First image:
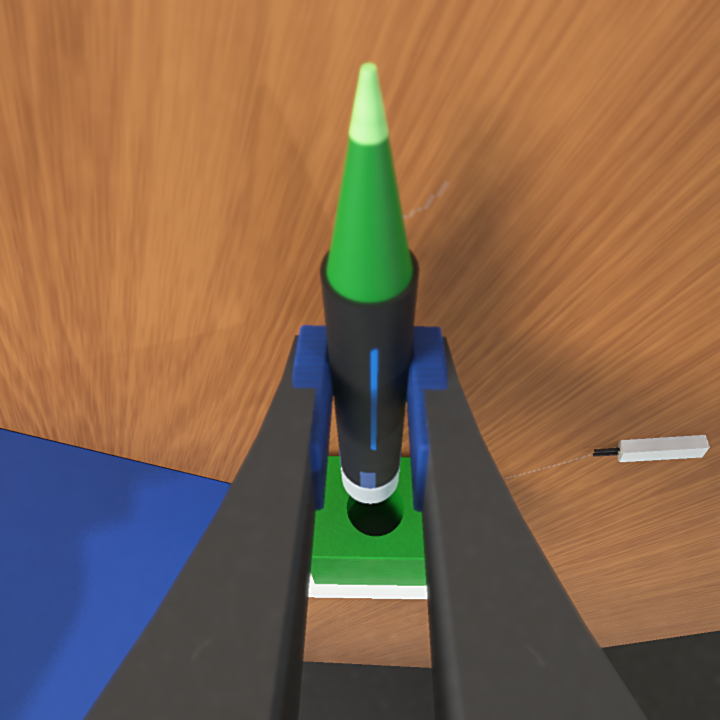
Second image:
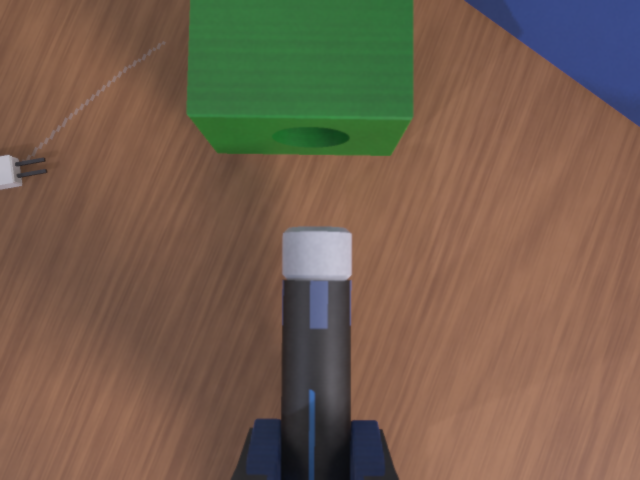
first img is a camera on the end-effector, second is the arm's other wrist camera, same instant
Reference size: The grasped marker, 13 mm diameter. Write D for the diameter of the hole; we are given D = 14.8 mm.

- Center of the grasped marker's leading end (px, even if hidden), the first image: [370, 477]
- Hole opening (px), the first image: [375, 507]
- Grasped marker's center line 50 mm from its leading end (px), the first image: [369, 356]
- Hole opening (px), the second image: [310, 137]
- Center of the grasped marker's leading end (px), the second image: [317, 228]
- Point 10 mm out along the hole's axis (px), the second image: [310, 190]
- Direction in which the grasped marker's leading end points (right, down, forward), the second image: [0.01, -1.00, 0.05]
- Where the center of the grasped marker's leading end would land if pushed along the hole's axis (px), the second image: [318, 140]
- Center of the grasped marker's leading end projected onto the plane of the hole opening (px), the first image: [370, 501]
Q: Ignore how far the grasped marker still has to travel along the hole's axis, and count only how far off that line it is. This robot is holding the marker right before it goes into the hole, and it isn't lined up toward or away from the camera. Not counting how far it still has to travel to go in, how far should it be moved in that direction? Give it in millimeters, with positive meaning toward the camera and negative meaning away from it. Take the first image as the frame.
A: +1.5 mm
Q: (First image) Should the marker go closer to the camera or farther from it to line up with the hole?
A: Closer
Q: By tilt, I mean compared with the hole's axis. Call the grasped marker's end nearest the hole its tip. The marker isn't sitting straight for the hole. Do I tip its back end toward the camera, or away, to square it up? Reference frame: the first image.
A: Toward
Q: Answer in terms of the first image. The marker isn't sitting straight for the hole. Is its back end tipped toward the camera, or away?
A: Away
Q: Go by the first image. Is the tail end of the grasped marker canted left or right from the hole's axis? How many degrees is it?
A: Left, 0.5 deg
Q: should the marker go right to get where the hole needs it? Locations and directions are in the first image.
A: yes
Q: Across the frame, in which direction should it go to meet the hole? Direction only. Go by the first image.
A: right
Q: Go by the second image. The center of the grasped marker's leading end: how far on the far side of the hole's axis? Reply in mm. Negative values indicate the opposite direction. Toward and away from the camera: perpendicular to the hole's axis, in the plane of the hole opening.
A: 1.5
